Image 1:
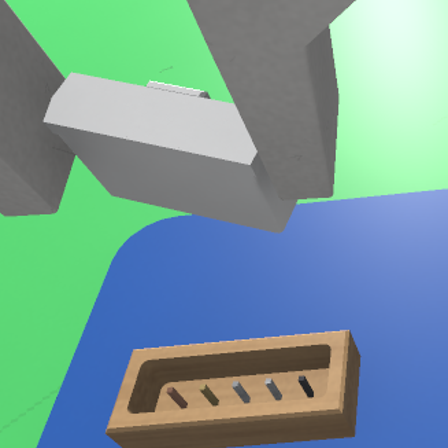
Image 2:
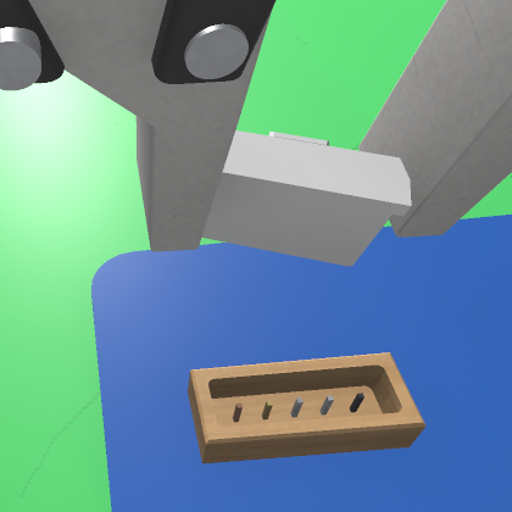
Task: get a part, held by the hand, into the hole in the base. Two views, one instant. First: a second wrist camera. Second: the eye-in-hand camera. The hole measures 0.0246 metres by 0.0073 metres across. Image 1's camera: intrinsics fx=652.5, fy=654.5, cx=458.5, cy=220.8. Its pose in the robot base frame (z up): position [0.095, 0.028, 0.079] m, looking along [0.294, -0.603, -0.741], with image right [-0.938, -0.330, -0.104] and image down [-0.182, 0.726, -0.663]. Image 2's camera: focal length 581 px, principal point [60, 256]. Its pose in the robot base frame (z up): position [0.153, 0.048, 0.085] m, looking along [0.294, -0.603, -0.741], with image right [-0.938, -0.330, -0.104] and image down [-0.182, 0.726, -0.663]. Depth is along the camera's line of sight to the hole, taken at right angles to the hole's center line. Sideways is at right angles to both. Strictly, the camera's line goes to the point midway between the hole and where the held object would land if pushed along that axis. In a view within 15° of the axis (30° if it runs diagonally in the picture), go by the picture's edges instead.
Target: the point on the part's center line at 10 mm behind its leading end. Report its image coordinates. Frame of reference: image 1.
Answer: [174, 144]

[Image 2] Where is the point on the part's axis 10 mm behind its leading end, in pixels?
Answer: [286, 188]

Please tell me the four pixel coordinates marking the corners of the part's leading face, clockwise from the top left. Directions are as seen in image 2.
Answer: [184, 197], [352, 229], [352, 268], [177, 233]

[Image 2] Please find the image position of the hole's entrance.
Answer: [302, 395]

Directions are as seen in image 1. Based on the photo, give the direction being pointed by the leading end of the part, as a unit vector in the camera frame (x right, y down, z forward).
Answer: [0.03, 0.52, 0.85]

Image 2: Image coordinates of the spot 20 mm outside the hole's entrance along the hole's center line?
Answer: [338, 309]

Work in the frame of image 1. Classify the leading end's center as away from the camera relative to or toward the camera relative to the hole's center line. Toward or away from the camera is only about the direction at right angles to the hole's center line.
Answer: Away

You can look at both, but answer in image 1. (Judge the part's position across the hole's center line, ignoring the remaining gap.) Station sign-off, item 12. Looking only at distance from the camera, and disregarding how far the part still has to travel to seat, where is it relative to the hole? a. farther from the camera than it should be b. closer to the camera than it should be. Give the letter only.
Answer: a

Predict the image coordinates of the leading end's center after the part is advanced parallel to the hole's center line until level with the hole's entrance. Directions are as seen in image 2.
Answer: [251, 289]

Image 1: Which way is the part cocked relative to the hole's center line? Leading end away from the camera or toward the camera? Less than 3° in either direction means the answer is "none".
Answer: Away

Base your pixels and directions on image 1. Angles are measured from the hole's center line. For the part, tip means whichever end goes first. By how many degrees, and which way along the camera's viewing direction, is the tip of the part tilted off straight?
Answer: 11° away from the camera

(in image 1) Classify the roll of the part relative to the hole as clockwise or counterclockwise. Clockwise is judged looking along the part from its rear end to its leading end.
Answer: Clockwise

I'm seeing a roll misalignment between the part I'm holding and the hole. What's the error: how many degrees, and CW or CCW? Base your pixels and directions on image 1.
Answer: 18° CW

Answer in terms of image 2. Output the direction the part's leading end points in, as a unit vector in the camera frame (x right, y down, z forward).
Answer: [0.03, 0.52, 0.85]

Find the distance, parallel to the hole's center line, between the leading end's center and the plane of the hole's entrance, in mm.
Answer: 13.4 mm

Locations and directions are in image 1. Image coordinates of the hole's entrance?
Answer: [230, 378]

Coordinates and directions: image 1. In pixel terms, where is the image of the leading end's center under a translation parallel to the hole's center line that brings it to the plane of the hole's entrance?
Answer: [242, 259]

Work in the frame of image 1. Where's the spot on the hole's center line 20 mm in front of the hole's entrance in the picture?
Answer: [158, 281]

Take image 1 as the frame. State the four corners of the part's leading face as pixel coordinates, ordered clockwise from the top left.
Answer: [135, 155], [303, 191], [282, 235], [109, 196]

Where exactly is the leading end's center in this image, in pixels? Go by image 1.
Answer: [205, 193]

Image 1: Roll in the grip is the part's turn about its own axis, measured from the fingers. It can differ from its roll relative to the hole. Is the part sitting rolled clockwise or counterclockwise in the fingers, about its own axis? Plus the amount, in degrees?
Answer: Clockwise, 18°

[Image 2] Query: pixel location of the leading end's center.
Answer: [265, 231]

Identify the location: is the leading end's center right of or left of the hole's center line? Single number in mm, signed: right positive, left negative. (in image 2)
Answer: -10.9
